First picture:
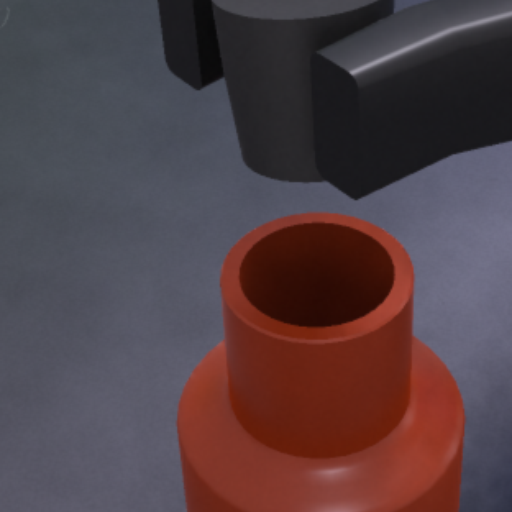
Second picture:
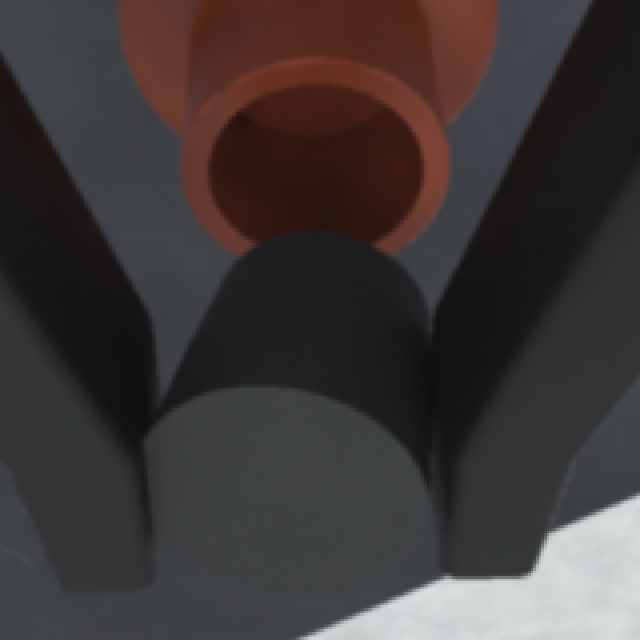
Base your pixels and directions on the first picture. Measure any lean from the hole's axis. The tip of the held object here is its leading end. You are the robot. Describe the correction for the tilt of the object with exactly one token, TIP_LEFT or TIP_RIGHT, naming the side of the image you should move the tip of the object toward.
TIP_LEFT

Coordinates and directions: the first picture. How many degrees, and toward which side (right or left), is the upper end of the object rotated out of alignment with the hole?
3° to the left

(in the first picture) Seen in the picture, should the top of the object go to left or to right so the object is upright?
right

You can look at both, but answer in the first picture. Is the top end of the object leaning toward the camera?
No

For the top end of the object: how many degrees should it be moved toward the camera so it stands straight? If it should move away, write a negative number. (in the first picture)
+11°

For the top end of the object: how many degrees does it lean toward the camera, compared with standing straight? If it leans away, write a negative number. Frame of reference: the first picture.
-11°
